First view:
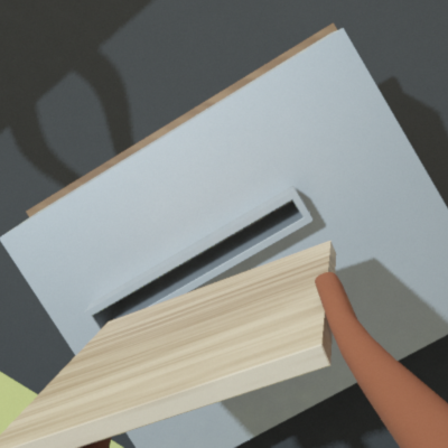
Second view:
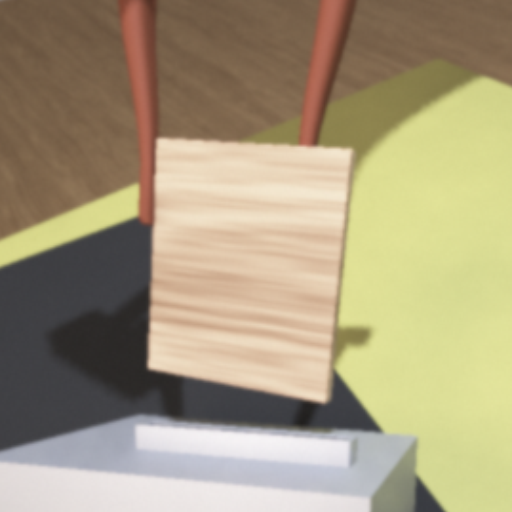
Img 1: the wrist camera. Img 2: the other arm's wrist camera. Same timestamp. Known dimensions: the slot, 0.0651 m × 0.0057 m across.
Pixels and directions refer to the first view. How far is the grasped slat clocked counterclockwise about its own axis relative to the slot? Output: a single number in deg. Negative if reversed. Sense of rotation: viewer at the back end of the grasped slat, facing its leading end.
-8
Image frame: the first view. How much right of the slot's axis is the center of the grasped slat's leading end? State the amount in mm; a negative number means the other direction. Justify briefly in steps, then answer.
Leading end at [218, 288], slot at [195, 267]
Gap along the axis ≈ 13.4 mm
Pushed straight in, it lands at [220, 273]
Its miss has a component of 26.0 px right
Scale that way ≈ 3.63 px/mm
Offset = 26.0 / 3.63 = 7.2 mm
=> +7.2
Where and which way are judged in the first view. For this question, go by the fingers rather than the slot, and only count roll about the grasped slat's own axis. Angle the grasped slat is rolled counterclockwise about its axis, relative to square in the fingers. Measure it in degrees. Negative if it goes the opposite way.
-8
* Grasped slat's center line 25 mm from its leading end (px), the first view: [198, 321]
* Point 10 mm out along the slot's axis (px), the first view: [192, 278]
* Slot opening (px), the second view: [244, 430]
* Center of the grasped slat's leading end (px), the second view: [235, 384]
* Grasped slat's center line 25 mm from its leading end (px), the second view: [240, 303]
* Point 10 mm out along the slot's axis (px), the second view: [244, 397]
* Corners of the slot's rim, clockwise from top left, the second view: [143, 424], [152, 421], [350, 436], [345, 440]
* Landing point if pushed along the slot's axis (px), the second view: [235, 426]
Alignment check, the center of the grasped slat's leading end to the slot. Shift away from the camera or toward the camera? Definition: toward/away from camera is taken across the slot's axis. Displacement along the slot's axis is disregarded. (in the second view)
Toward
